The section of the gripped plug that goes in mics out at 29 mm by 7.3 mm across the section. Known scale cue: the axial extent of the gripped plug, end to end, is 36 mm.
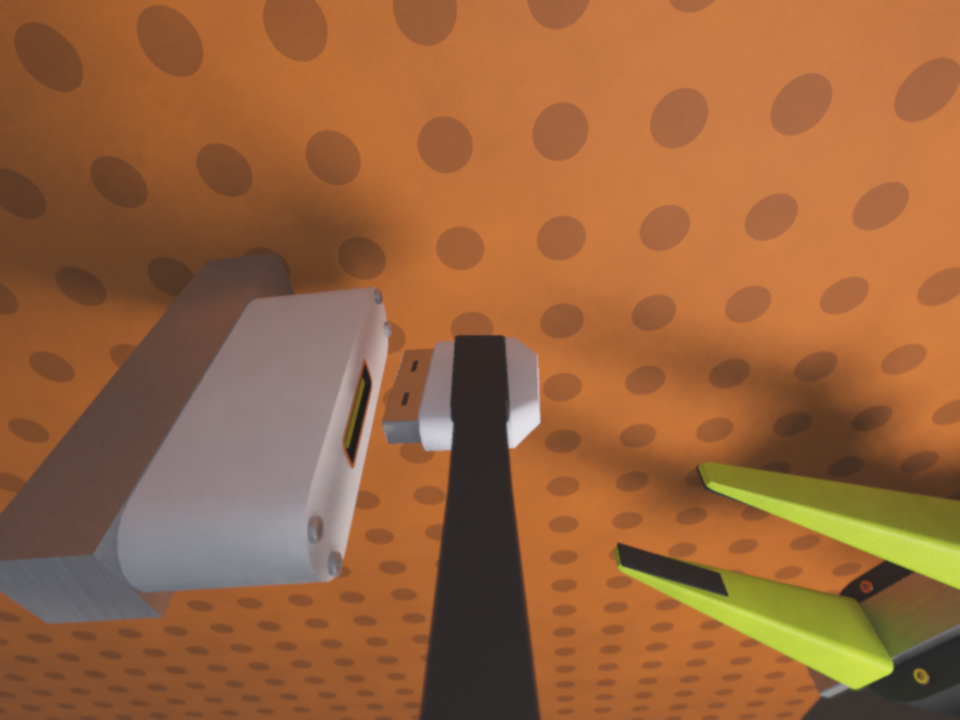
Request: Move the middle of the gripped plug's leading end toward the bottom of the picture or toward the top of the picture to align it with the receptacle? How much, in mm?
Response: down, 3.4 mm
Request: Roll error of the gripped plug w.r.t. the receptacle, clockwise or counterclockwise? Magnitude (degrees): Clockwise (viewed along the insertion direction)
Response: clockwise, 3 degrees
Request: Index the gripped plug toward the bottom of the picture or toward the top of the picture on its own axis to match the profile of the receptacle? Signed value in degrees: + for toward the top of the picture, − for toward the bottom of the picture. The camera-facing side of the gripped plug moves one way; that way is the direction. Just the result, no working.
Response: -3
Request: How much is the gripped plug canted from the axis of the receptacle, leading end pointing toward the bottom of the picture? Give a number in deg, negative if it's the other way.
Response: -2
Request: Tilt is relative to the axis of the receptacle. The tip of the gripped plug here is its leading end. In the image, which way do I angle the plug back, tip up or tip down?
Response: Tip down
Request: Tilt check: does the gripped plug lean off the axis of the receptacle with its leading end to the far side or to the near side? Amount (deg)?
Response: far side, 4 degrees
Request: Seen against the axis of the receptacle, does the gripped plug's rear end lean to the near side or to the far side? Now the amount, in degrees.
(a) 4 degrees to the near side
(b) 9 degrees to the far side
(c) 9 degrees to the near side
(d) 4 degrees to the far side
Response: a
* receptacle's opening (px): (359, 410)
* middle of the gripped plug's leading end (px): (397, 393)
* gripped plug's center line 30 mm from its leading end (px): (514, 387)
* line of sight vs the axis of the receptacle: 73 degrees
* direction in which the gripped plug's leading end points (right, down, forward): [-0.99, 0.06, 0.13]
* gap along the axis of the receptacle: 10.4 mm
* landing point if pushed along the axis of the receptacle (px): (357, 397)
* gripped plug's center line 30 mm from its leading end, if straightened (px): (514, 383)
